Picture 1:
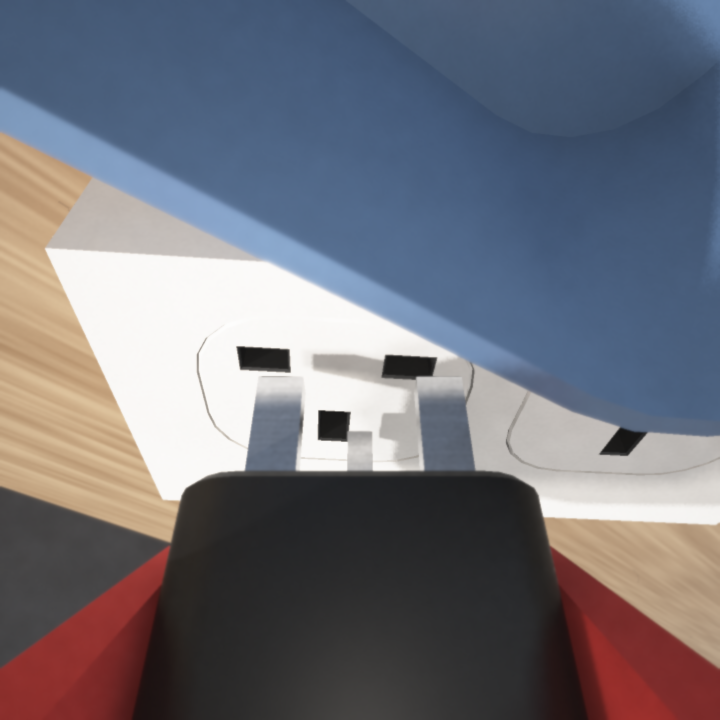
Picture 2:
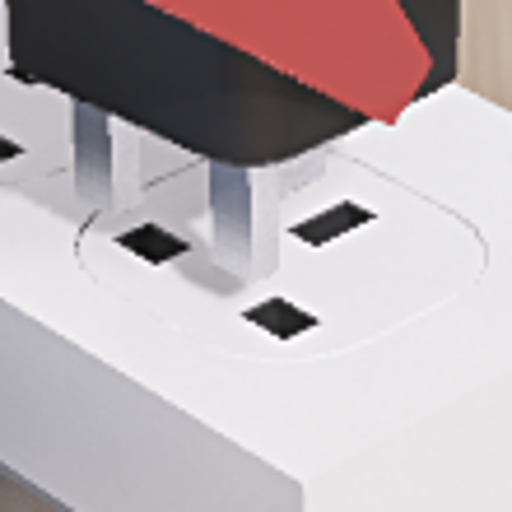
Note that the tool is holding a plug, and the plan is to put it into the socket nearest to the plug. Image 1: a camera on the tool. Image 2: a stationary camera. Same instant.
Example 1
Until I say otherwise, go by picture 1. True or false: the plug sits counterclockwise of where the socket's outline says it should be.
True.

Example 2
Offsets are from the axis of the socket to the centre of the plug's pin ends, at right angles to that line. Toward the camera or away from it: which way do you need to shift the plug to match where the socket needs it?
Away

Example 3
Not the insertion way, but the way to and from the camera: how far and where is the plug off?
2 mm too close to the camera

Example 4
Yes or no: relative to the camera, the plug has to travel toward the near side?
No

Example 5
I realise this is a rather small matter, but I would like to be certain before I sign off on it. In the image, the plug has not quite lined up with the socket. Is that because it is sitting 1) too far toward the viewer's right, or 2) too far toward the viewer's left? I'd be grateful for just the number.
1

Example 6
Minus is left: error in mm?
4 mm

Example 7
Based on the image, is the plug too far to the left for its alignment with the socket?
No

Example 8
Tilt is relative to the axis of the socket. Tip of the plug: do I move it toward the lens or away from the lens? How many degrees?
Away from the lens, 3°
